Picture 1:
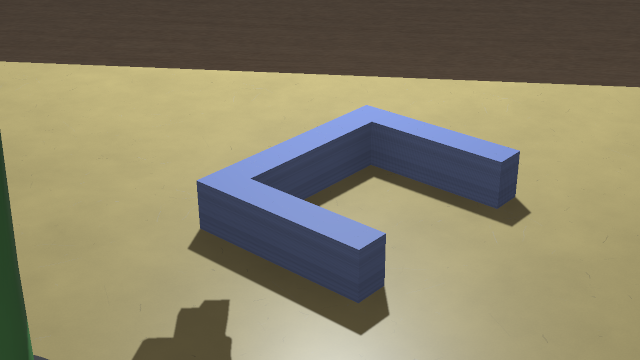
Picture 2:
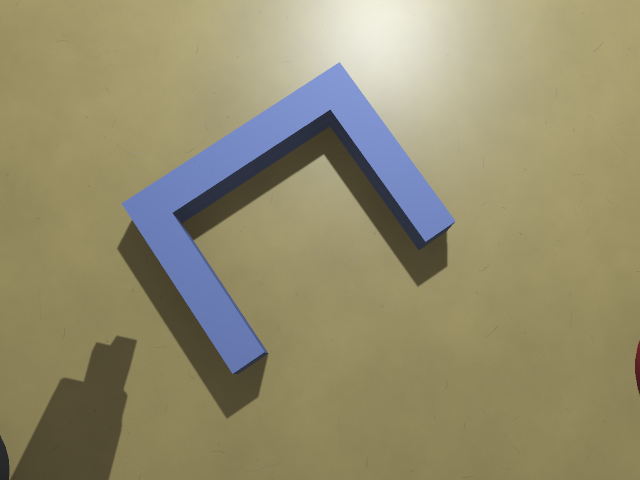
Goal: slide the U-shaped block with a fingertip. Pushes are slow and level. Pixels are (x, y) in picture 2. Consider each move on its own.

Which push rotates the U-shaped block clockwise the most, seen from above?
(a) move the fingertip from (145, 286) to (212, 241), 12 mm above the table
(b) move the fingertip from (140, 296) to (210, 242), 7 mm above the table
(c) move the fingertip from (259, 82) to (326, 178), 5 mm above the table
(c)

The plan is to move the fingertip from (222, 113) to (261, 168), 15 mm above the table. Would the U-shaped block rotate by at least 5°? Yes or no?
No

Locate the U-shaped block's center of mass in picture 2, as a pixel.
(274, 197)

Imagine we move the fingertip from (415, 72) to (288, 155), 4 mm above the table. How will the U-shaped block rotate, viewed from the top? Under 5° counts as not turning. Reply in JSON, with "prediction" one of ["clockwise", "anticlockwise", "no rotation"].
{"prediction": "anticlockwise"}

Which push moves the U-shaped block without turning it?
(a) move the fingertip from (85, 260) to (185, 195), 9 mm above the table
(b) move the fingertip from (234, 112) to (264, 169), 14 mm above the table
(b)

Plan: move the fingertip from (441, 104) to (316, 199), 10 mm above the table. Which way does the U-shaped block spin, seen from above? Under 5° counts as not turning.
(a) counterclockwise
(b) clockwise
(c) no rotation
b

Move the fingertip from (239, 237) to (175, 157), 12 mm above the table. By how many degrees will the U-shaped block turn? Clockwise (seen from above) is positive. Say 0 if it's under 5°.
17

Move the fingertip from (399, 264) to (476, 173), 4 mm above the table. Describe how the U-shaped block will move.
It slides, and turns counterclockwise by about 30° (seen from above).

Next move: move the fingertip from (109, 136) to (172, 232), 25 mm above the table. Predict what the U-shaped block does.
It slides, and turns counterclockwise by about 15° (seen from above).

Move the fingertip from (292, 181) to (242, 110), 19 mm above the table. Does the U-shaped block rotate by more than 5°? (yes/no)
yes

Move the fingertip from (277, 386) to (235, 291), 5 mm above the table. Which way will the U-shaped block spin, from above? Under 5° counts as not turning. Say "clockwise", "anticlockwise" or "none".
clockwise
